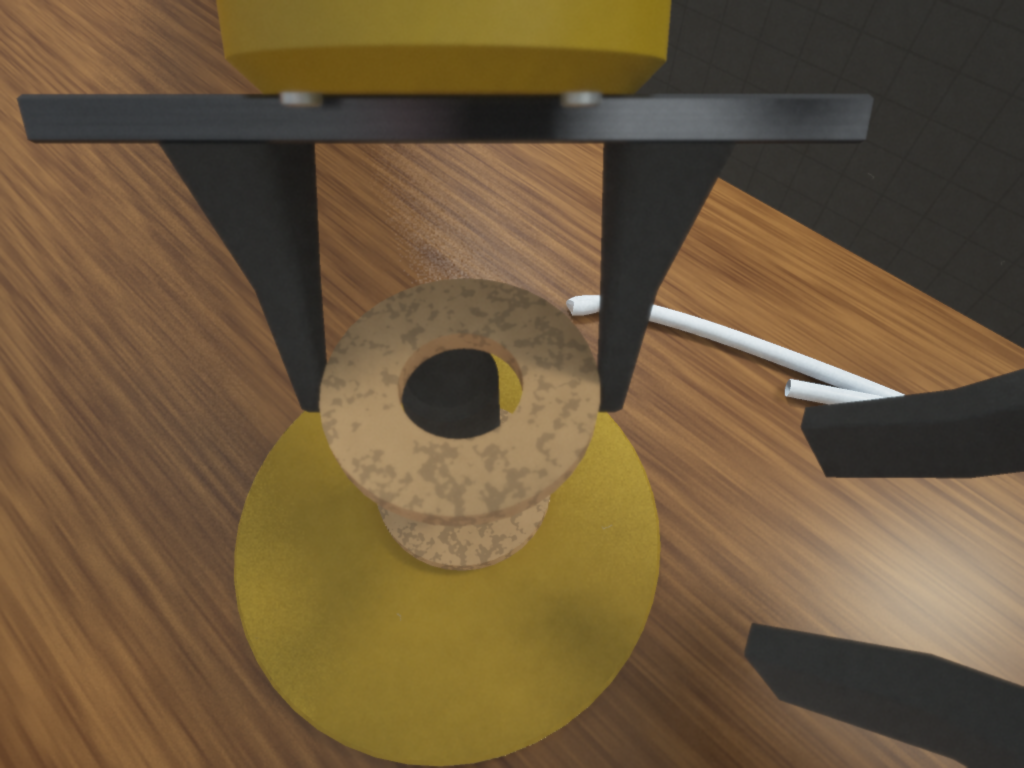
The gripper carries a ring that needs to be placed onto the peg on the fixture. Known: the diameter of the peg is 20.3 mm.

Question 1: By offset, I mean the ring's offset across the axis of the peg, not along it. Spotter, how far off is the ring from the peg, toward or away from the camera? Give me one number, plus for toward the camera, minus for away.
+12.8 mm
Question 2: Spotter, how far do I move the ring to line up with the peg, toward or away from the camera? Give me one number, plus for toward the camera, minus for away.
-12.8 mm
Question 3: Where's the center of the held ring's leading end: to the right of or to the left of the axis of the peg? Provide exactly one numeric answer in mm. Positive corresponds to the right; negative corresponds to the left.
2.1
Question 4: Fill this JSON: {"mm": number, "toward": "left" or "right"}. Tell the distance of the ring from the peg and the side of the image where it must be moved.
{"mm": 2.1, "toward": "left"}
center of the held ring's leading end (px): (462, 397)
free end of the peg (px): (447, 371)
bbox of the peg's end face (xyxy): [405, 338, 488, 407]
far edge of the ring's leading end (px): (447, 295)
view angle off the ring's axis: 32°
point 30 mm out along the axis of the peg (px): (431, 269)
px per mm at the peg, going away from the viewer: 4.2
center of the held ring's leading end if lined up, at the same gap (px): (442, 339)
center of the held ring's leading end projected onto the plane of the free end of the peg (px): (466, 427)
